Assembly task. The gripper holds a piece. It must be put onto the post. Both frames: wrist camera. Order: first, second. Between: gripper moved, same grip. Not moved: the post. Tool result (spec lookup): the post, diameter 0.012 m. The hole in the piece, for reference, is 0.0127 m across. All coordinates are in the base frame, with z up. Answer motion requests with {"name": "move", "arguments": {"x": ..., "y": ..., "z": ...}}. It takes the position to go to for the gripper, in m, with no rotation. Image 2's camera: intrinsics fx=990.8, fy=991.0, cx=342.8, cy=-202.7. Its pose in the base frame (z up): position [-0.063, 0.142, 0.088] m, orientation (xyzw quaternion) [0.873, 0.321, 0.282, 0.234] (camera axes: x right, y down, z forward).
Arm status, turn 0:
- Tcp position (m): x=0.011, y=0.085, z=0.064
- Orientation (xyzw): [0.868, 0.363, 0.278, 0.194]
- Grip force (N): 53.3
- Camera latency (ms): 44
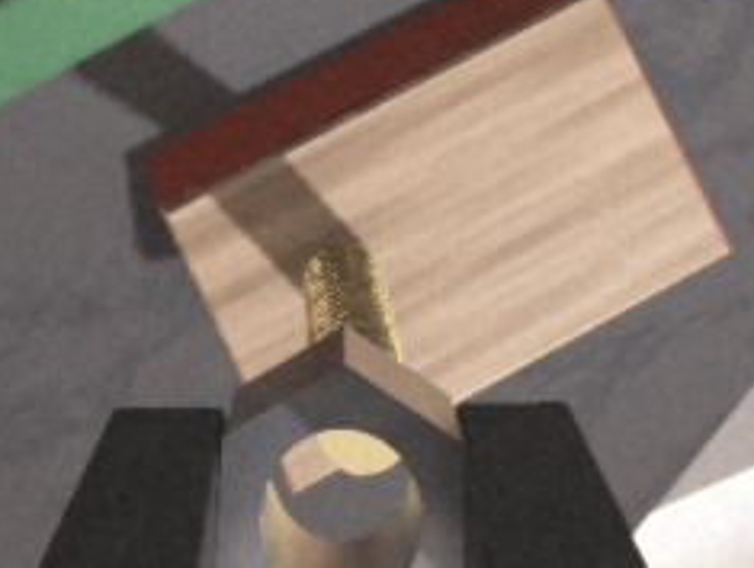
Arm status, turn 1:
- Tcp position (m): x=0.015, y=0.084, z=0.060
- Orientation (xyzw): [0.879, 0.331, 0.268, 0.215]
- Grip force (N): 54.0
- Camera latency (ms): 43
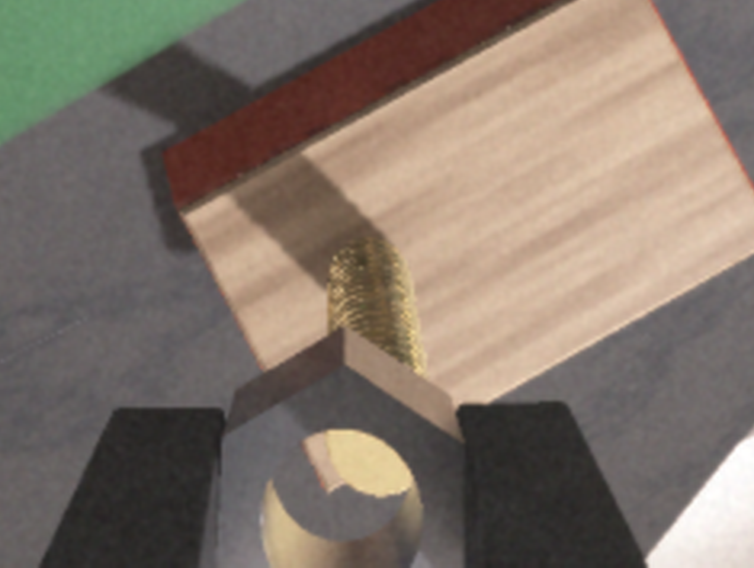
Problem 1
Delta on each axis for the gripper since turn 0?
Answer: x=0.004, y=-0.001, z=-0.004

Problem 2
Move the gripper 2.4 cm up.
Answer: {"name": "move", "arguments": {"x": 0.015, "y": 0.084, "z": 0.084}}
